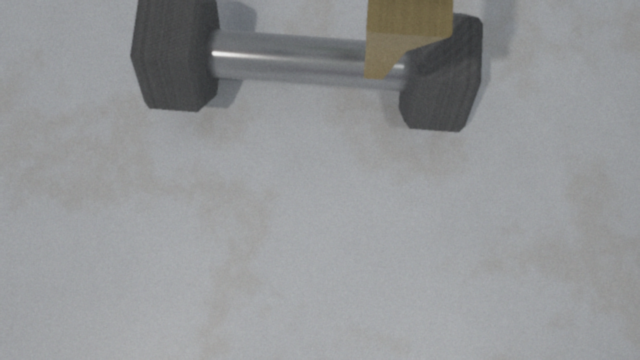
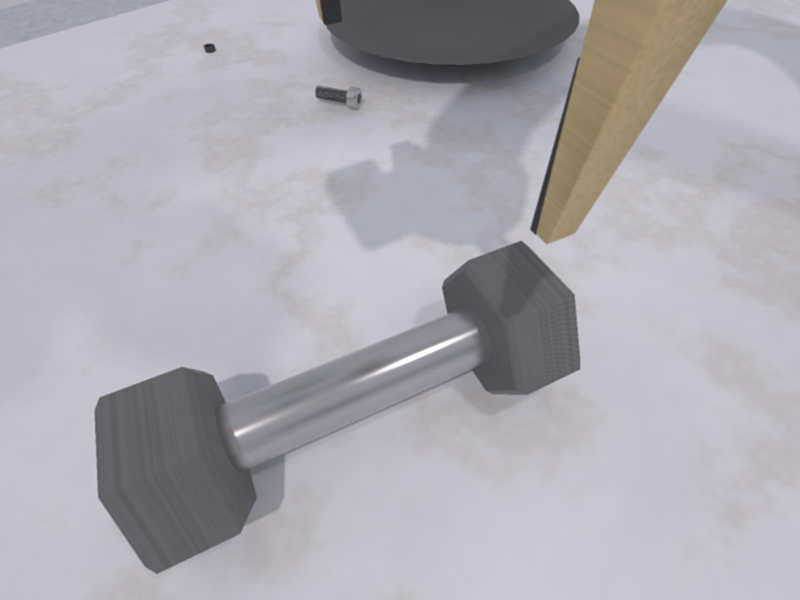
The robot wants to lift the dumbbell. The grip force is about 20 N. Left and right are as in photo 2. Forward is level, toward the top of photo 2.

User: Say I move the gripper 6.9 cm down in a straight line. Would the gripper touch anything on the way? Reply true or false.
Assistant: false
